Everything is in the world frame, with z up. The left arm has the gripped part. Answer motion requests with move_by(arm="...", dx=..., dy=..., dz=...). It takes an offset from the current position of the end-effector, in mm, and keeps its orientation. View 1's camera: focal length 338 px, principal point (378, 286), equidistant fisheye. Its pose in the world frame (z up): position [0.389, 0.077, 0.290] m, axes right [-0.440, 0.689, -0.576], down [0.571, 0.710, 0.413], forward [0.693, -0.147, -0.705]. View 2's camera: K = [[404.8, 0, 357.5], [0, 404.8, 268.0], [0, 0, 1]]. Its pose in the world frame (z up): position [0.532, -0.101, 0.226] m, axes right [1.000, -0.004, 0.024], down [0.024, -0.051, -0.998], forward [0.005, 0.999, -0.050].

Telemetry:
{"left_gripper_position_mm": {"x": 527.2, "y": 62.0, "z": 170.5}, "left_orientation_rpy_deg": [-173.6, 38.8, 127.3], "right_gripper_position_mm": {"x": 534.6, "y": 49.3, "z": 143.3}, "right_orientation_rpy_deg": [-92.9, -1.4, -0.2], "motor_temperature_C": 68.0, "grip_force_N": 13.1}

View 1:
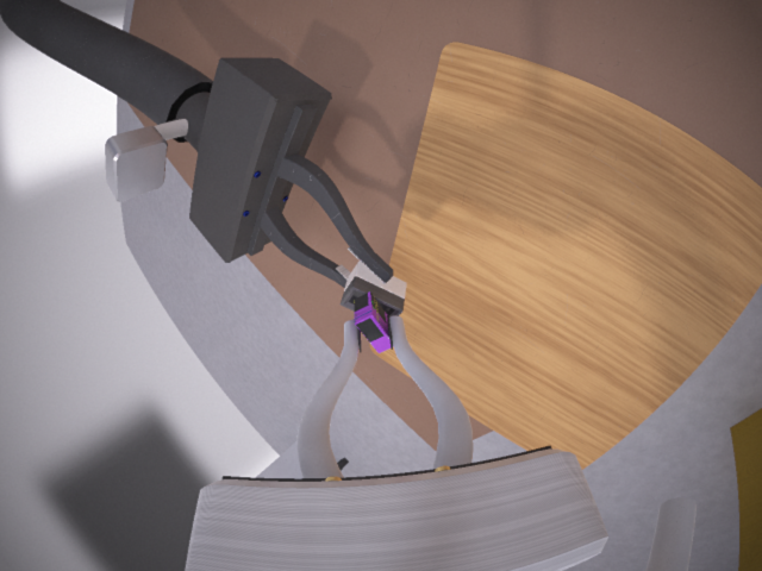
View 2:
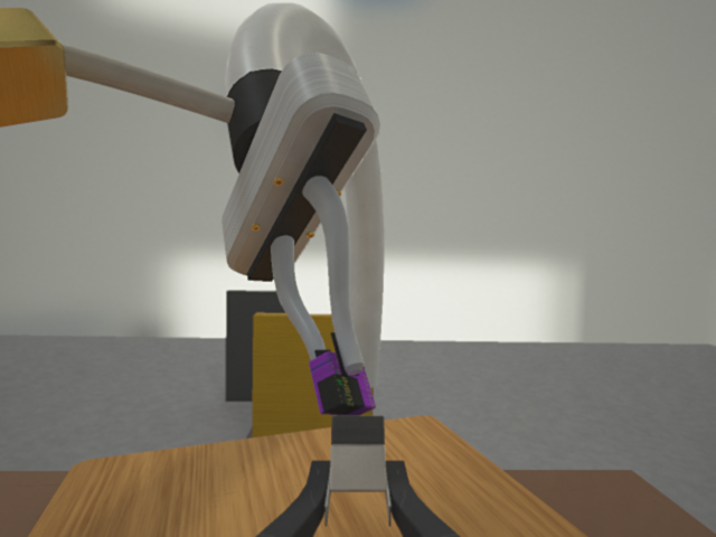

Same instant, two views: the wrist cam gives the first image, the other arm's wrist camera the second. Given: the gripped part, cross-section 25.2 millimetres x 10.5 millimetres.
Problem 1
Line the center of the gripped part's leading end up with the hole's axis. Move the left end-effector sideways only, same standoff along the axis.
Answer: move_by(arm="left", dx=3.2, dy=-0.4, dz=0.3)

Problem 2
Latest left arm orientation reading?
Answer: [-173.6, 38.8, 127.3]

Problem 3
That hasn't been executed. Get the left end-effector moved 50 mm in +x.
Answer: move_by(arm="left", dx=50.0, dy=0.0, dz=0.0)
